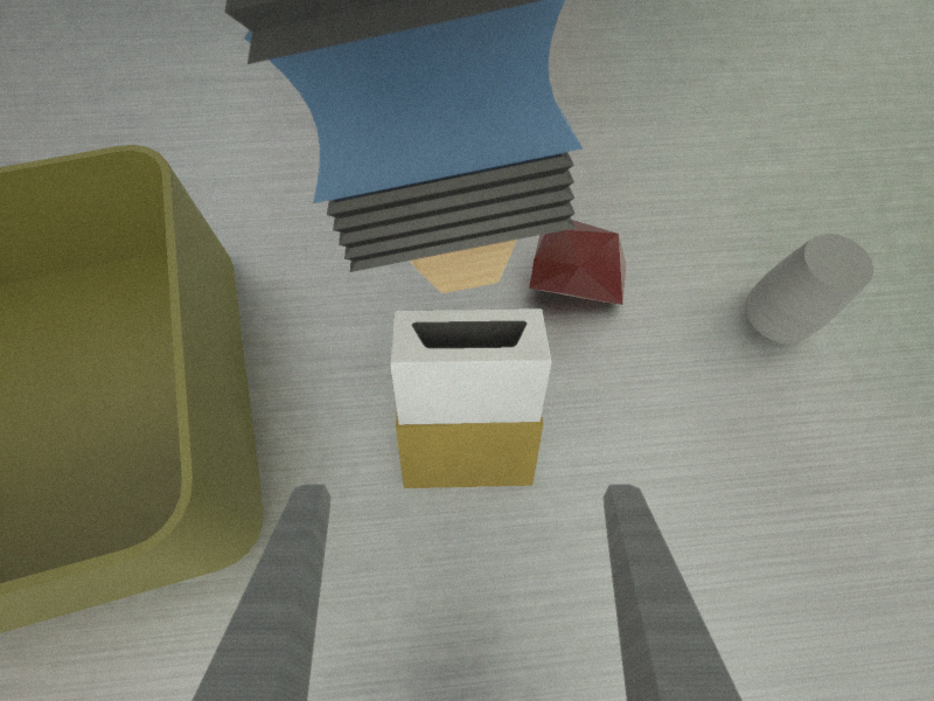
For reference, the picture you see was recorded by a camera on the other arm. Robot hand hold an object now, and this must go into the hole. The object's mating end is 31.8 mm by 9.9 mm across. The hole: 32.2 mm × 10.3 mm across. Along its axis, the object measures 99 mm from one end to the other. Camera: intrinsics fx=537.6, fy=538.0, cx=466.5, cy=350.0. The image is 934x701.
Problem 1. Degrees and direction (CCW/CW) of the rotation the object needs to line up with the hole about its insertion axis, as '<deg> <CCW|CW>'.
4.1 CW

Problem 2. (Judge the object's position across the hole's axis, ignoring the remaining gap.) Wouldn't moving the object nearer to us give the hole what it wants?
Yes

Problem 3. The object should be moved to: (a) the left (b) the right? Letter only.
b

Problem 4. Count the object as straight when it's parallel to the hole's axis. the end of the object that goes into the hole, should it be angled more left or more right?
left

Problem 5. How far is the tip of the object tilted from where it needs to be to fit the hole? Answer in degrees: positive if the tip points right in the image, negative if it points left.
+10.0°

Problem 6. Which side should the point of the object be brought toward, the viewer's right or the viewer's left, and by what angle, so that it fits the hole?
The viewer's left, 10.0°
